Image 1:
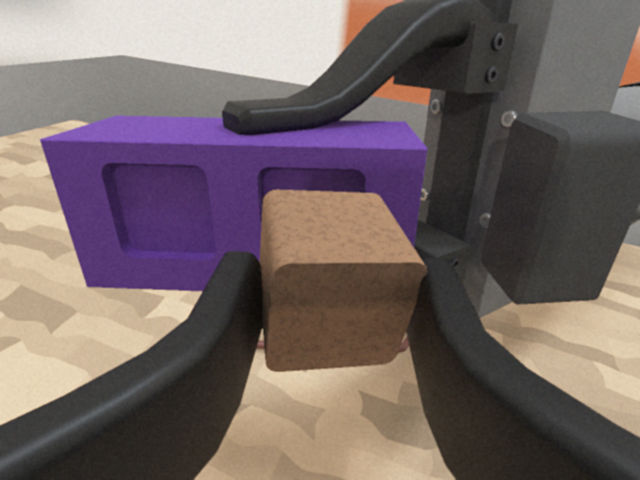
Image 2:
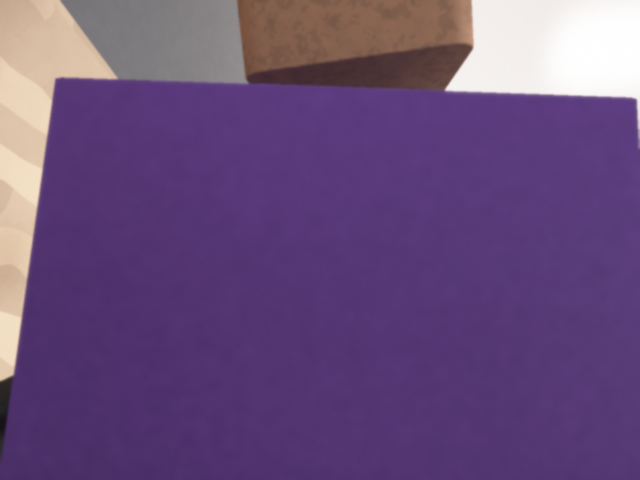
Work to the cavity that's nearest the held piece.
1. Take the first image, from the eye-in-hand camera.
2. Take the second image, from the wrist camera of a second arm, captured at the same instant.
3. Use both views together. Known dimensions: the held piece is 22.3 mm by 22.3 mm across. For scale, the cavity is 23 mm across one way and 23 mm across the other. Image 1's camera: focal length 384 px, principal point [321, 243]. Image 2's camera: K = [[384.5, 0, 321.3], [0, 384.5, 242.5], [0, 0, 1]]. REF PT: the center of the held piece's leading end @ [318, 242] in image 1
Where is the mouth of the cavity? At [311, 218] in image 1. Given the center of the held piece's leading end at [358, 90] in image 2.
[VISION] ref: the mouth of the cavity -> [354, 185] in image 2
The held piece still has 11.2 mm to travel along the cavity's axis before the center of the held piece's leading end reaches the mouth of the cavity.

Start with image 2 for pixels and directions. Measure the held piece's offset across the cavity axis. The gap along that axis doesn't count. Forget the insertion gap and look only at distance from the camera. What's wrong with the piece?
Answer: Too close to the camera.
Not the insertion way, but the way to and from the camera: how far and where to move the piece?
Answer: 2 mm farther from the camera
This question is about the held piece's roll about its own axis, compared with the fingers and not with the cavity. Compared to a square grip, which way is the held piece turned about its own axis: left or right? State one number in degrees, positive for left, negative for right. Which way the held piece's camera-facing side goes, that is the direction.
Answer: 8
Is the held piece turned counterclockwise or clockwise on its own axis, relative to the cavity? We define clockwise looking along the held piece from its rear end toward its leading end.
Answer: clockwise
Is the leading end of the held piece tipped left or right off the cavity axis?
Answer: right
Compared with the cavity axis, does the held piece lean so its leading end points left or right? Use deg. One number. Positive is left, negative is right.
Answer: -7
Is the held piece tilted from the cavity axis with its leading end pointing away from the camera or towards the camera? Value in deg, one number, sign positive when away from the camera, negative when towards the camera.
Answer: 14
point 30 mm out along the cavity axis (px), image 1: [296, 298]
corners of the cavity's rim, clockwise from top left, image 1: [256, 166], [367, 169], [360, 265], [262, 262]
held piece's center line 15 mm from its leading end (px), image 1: [334, 294]
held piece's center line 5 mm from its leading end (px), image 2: [355, 46]
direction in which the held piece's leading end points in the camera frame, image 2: [0.09, 0.99, 0.11]
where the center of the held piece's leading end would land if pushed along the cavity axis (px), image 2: [355, 180]
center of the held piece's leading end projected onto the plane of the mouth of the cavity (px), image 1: [321, 219]
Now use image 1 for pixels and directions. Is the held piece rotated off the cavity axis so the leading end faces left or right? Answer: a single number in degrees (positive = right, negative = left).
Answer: -15
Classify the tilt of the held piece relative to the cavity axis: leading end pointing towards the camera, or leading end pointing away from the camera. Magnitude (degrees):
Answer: 6 degrees towards
